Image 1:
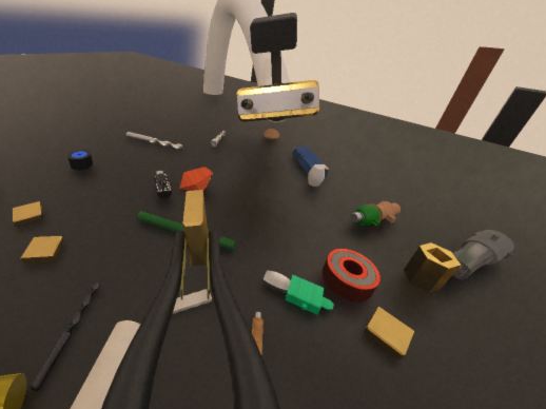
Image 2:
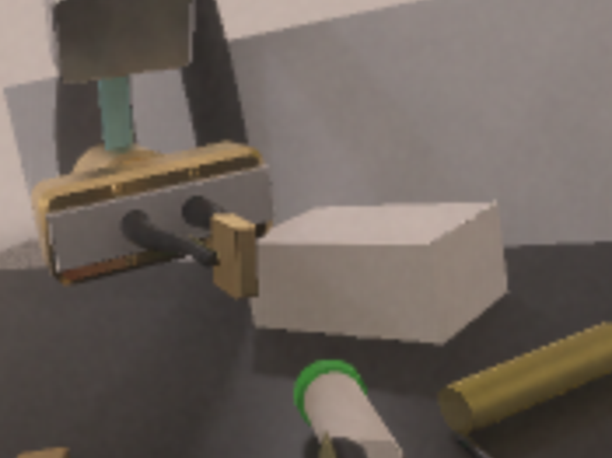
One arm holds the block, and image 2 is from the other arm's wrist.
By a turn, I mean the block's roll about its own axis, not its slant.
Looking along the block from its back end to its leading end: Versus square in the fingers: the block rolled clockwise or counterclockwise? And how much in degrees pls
7° counterclockwise
